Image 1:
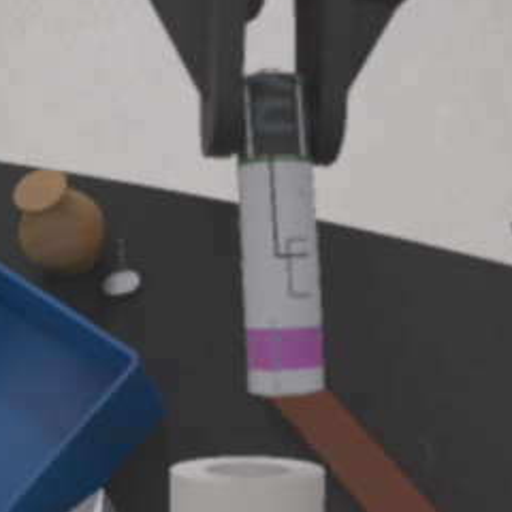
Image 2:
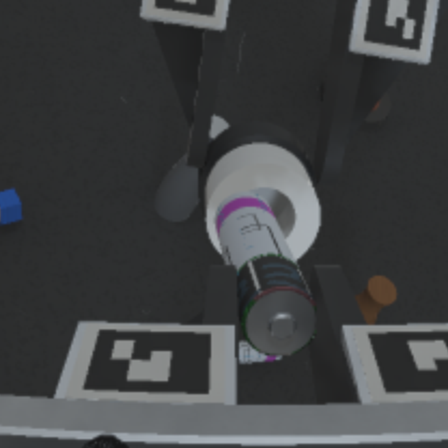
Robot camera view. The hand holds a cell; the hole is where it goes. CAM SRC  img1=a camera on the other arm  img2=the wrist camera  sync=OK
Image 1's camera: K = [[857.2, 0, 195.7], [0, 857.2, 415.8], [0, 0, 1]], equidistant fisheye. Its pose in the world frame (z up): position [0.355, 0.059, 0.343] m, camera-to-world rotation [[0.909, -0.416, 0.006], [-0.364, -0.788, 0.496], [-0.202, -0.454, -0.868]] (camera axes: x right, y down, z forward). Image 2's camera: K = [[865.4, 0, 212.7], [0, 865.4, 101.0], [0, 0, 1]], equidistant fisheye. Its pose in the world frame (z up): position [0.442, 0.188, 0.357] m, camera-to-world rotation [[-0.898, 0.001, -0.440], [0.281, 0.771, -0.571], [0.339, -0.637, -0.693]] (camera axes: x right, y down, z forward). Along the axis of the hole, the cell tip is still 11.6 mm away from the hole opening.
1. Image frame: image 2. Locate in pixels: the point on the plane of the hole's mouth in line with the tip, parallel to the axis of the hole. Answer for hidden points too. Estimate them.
x=240, y=198
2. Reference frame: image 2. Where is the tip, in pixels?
x=243, y=219
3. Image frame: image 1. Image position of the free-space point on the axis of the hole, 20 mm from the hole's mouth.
x=248, y=330
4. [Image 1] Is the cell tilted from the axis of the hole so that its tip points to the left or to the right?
Right
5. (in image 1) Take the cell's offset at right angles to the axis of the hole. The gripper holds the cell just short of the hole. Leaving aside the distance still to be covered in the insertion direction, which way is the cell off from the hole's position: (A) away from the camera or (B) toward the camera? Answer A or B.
B
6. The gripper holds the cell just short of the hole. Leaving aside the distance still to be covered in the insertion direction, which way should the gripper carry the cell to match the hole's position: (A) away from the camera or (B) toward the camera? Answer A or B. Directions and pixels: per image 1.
A
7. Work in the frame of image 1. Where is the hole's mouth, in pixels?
x=247, y=469
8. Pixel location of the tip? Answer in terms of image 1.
x=286, y=391
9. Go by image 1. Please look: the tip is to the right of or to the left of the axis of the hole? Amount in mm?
5 mm right
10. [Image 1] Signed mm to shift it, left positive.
5 mm
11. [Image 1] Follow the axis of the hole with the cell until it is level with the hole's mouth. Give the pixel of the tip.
x=285, y=473
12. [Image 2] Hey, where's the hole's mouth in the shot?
x=263, y=218
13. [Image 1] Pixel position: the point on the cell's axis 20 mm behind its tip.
x=279, y=248
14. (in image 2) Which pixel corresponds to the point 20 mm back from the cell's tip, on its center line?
x=257, y=258
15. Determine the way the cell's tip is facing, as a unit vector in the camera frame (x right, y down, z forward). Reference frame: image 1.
[0.06, 0.99, 0.15]
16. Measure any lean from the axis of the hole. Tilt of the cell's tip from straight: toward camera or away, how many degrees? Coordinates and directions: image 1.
Away, 2.7°
